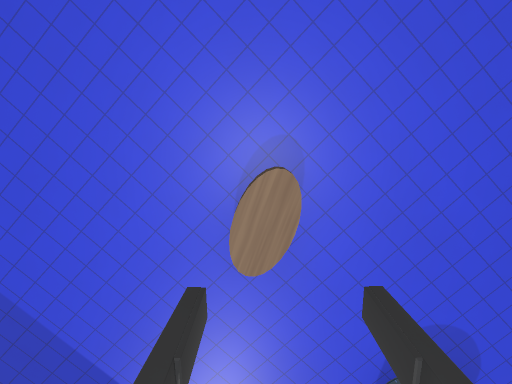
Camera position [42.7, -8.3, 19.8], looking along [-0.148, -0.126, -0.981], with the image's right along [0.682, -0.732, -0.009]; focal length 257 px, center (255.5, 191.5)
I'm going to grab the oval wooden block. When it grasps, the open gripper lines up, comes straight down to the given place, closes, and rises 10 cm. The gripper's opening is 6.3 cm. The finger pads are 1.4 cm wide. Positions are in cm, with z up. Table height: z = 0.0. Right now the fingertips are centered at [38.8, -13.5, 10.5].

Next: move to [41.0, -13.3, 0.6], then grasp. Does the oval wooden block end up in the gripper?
No

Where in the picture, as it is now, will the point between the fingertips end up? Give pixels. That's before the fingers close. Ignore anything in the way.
[289, 202]
